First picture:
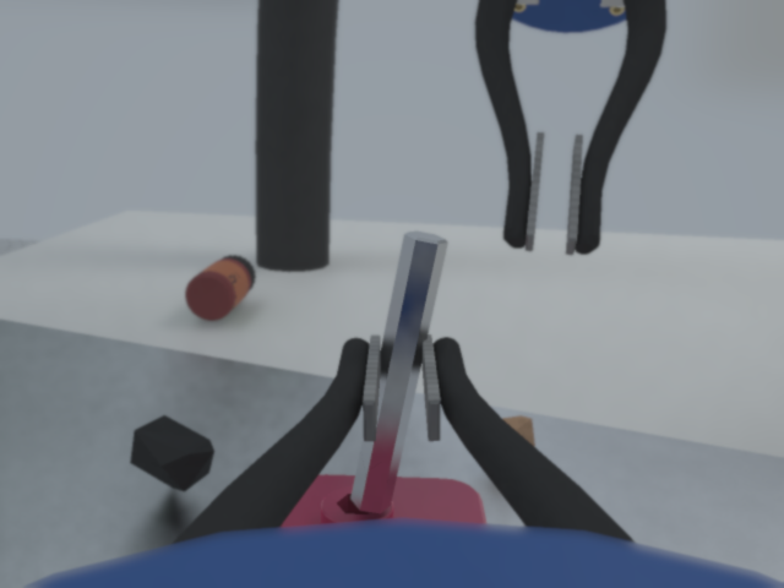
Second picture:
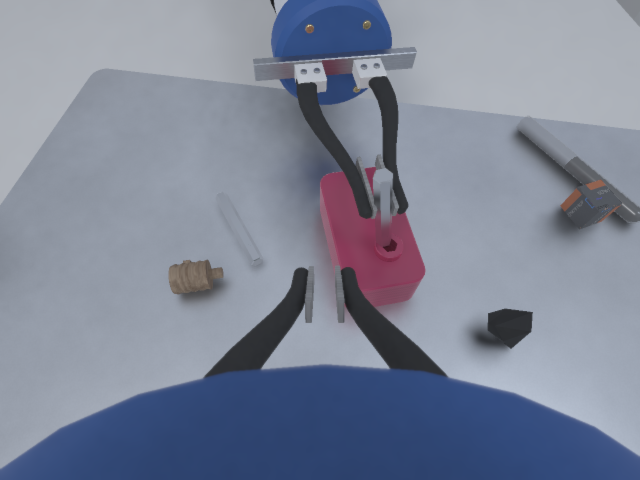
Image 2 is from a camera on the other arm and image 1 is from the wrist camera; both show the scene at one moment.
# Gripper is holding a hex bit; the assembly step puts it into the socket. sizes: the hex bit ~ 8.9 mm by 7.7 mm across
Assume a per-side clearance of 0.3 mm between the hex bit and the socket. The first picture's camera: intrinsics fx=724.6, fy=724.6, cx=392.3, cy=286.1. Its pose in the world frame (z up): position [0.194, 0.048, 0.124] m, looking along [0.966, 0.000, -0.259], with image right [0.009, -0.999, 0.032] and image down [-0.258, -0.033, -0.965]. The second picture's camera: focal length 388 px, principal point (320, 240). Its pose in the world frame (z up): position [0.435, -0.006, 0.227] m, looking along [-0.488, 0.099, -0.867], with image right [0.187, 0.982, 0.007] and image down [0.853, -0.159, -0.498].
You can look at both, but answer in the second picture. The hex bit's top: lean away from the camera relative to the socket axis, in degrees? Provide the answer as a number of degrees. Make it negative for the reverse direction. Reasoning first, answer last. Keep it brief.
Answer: Tip at (383, 240)
50 mm back along its center line: (382, 189)
If it were straight, that would be at (400, 186)
The difference has a component of 7.2 px toward the camera
At about 1.75 px/mm, that's 7.2 / 1.75 = 4.1 mm
Its top leans asin(4.1 / 50) = 5° that way, so its tip points away from the camera
So: -5
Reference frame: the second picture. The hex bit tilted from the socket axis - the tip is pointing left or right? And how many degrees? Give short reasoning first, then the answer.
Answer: Tip at (383, 240)
50 mm back along its center line: (382, 189)
If it were straight, that would be at (400, 186)
The difference has a component of 15.2 px left
At about 2.22 px/mm, that's 15.2 / 2.22 = 6.8 mm
Its top leans asin(6.8 / 50) = 8° that way, so its tip points right
So: right, 8°
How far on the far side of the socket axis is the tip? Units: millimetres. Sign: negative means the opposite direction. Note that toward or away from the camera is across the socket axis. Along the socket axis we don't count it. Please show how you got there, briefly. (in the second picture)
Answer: The second picture: tip at (383, 240), socket at (389, 245)
The first picture: tip at (370, 504), socket at (357, 503)
Let g be the gap along the axis, d the offset away from the second picture's camera, and s the offset to the right in the second picture
s ≈ -3.8 mm
In the second picture it looks 1.3 mm out along the axis: 0.51 g + 0.86 d + 0.01 s = 1.3
In the first picture it looks -0.1 mm out along the axis: 0.85 g - 0.44 d + 0.29 s = -0.1
Solving: g = 1.5 mm, d = 0.7 mm
So: 0.7
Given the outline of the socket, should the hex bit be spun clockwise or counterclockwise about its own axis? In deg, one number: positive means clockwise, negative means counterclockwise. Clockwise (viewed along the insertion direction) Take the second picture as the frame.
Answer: 0
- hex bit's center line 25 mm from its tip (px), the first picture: (392, 400)
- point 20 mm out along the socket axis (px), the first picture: (359, 421)
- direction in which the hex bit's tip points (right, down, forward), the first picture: [-0.19, 0.95, 0.25]
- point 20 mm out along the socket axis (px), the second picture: (395, 226)
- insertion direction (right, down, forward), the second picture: [-0.01, 0.50, 0.87]
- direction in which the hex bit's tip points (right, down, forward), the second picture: [0.15, 0.47, 0.87]
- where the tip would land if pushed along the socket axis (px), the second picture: (383, 242)
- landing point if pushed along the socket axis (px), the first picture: (370, 510)
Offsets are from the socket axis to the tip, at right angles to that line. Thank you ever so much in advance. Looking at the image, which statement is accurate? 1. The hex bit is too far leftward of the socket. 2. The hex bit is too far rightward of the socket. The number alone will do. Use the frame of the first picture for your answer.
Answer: 2
